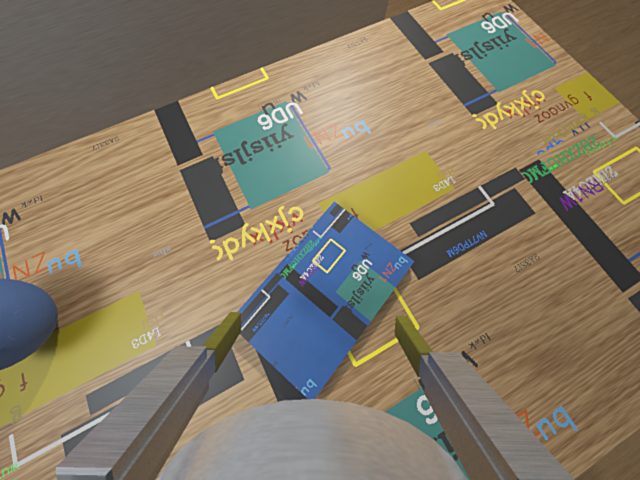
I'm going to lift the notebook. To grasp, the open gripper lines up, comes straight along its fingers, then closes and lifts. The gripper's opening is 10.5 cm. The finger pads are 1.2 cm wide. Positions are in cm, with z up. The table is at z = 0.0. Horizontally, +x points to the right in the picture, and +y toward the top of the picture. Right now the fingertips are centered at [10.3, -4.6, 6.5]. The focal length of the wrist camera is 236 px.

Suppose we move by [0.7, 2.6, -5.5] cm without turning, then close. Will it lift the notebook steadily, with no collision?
No
